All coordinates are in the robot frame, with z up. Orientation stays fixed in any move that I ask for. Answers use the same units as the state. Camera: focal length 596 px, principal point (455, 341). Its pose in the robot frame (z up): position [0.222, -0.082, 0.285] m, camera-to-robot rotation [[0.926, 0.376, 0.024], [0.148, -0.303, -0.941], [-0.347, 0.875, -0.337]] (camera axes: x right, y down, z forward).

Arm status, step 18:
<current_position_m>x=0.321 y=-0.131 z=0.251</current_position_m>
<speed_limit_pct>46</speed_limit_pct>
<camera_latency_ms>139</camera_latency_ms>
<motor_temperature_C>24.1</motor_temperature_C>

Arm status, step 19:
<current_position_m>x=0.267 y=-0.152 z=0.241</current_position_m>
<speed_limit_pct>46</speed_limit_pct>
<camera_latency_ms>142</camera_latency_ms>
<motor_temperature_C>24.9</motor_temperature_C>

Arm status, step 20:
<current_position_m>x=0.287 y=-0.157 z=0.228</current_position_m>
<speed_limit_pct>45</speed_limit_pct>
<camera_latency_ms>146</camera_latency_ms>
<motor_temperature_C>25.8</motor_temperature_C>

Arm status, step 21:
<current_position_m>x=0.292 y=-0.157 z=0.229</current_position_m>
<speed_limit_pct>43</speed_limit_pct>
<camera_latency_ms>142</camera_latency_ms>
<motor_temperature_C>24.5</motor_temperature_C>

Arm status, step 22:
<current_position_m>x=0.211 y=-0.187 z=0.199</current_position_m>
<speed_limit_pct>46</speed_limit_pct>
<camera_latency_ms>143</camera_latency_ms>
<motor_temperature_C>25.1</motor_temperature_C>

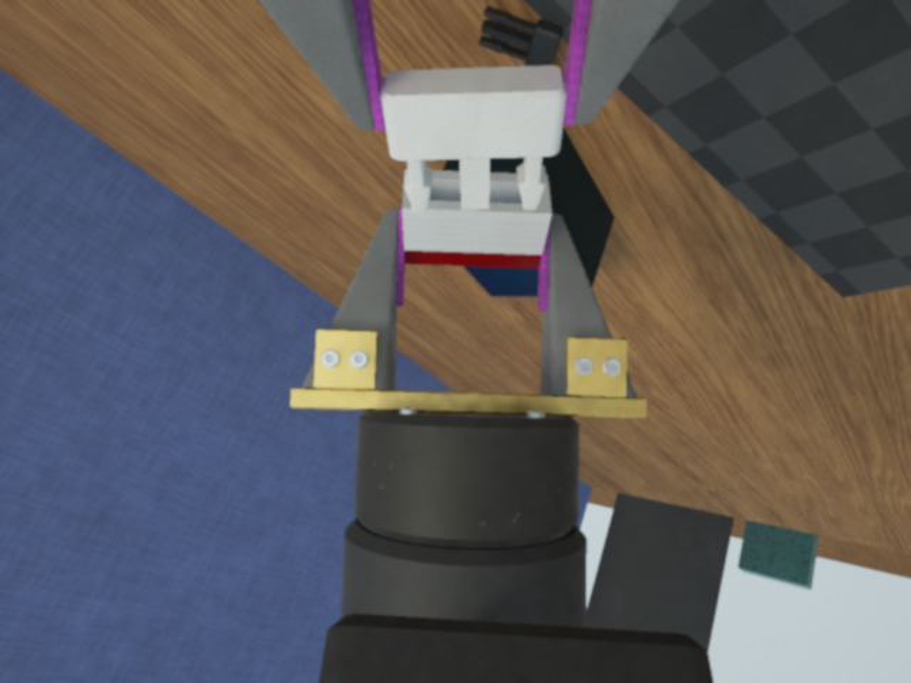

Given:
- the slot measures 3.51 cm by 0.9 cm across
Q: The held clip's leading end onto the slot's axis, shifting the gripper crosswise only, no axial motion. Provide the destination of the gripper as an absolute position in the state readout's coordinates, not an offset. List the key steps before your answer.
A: Now at x=0.211 y=-0.187 z=0.199
Move by x=-0.004 y=-0.005 z=-0.019
x: 0.211 - 0.004 = 0.207
y: -0.187 - 0.005 = -0.192
z: 0.199 - 0.019 = 0.180
Answer: x=0.207 y=-0.192 z=0.180
